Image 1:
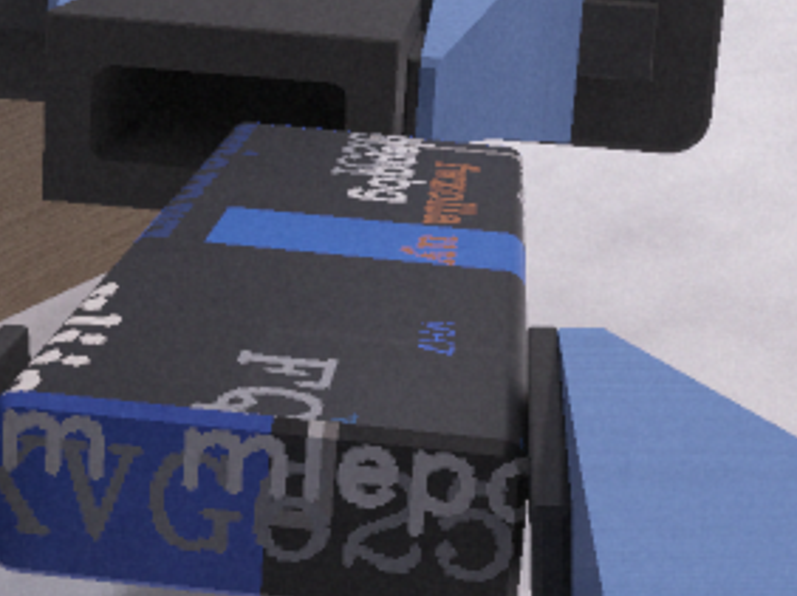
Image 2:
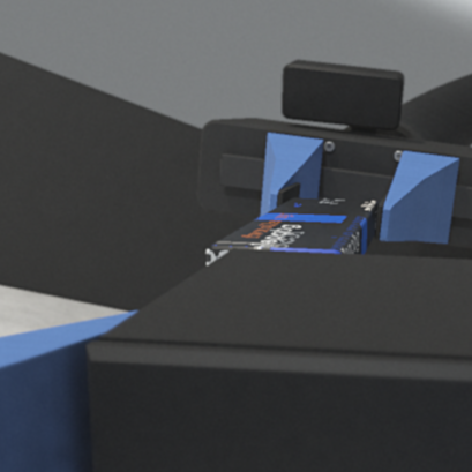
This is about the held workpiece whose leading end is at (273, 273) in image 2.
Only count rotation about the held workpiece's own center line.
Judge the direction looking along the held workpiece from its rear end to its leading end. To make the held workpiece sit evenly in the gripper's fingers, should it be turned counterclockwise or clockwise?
Counterclockwise
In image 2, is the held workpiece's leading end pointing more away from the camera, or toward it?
Toward
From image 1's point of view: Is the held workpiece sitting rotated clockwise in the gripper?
Yes
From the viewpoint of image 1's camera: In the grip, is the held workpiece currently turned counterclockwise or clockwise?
Clockwise
